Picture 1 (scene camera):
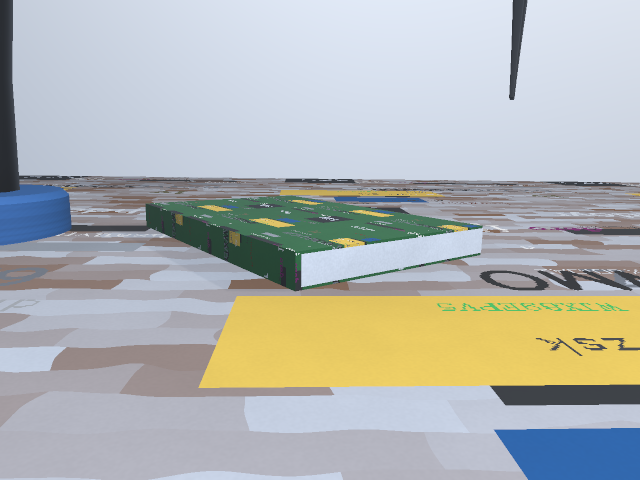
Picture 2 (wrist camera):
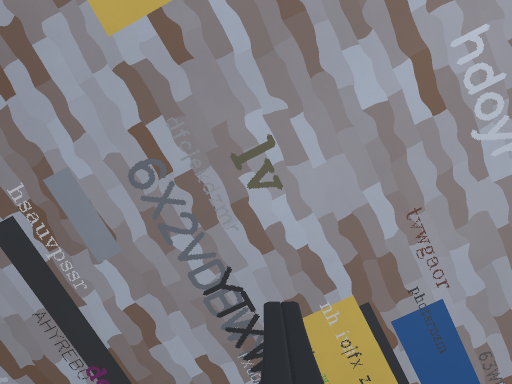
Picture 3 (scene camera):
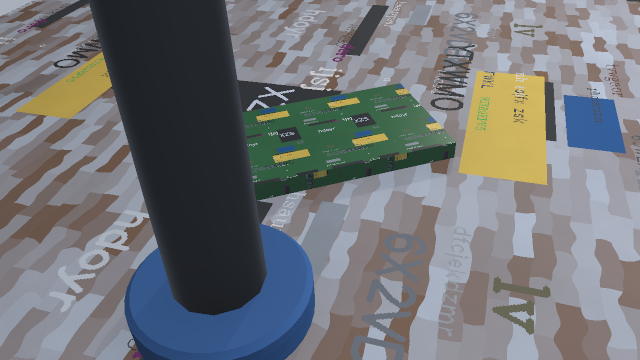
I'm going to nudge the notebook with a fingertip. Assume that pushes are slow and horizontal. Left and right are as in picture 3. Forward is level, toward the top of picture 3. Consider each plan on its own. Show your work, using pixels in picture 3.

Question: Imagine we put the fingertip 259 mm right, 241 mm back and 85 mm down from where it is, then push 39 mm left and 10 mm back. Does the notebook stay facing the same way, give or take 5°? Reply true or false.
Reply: Center of mass: [332, 135]
Path: [455, 115] to [404, 124]
The line of the push goes through the center of mass.
That leaves almost no lever to turn it.
Answer: true

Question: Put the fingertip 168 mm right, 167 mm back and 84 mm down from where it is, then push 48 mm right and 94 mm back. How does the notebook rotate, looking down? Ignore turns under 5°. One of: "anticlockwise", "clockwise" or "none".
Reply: Center of mass: [332, 135]
Path: [330, 75] to [400, 131]
Looking along the push, its line passes 45 mm left of the center of mass.
Pushing on the left turns it clockwise.
Answer: clockwise

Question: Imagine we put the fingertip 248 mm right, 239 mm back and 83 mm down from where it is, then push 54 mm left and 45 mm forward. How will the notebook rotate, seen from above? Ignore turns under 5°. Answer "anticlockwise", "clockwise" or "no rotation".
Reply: Center of mass: [332, 135]
Path: [440, 113] to [362, 87]
Looking along the push, its line passes 71 mm right of the center of mass.
Pushing on the right turns it counterclockwise.
Answer: anticlockwise

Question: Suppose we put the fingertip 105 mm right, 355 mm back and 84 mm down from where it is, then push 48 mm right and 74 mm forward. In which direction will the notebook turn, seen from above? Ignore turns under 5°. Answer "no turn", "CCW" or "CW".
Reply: Center of mass: [332, 135]
Path: [226, 224] to [312, 150]
Looking along the push, its line passes 3 mm left of the center of mass.
The fingertip meets that side 50° from head-on, so it slides along it, and the force ends up left of the center of mass.
That turns it clockwise.
Answer: CW
